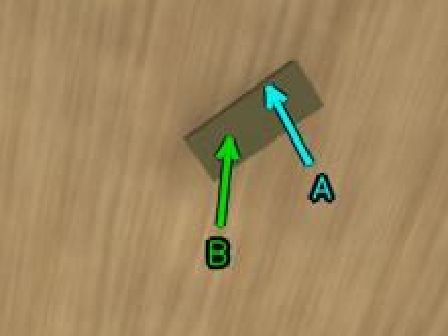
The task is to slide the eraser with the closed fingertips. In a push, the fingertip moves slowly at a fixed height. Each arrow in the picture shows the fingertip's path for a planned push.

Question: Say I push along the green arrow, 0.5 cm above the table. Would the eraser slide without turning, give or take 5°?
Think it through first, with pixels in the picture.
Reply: The push goes from [220, 224] to [229, 140].
In the picture, it goes mostly up.
The center of mass is at [251, 122].
The push's line passes left of the center of mass.
Pushing up, left of the center of mass, turns it clockwise.
Answer: No.
